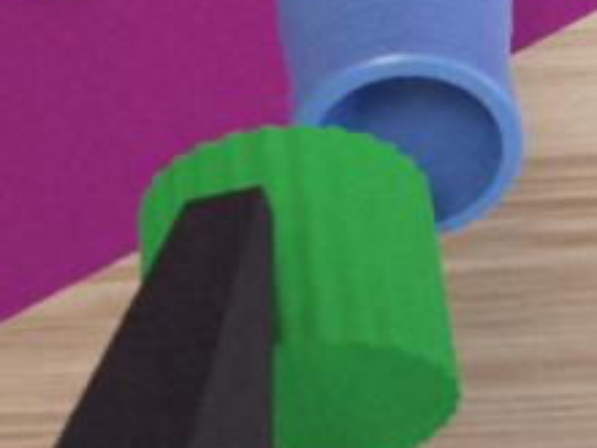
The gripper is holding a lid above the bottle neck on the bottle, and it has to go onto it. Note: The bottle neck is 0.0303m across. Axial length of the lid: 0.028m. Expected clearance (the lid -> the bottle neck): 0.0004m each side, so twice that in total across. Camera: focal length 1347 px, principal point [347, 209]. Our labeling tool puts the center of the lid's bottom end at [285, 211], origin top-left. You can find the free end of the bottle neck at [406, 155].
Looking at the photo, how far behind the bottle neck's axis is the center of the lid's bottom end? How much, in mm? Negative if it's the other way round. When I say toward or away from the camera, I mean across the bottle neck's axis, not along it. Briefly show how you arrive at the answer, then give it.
Leading end at [285, 211], bottle neck at [406, 155]
Gap along the axis ≈ 6.9 mm
Pushed straight on, it lands at [286, 177]
Its miss has a component of 17.8 px away from the viewer
Scale that way ≈ 6.09 px/mm
Offset = 17.8 / 6.09 = 2.9 mm
So: 2.9
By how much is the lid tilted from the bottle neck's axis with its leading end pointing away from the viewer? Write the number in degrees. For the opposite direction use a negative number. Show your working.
If it were straight, the lid would be seen about 40° from end-on
It's seen about 57° from end-on
Its tail end leans 57 - 40 = 17° away from the viewer, so its leading end points toward the viewer
So: -17
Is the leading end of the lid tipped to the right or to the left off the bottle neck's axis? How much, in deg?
4° left
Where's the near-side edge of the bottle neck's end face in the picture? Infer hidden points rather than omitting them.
[406, 61]
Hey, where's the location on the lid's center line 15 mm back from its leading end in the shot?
[294, 316]
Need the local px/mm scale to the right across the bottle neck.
7.8
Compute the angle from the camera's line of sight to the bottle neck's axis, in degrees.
38
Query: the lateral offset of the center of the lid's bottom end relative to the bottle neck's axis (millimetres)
15.8
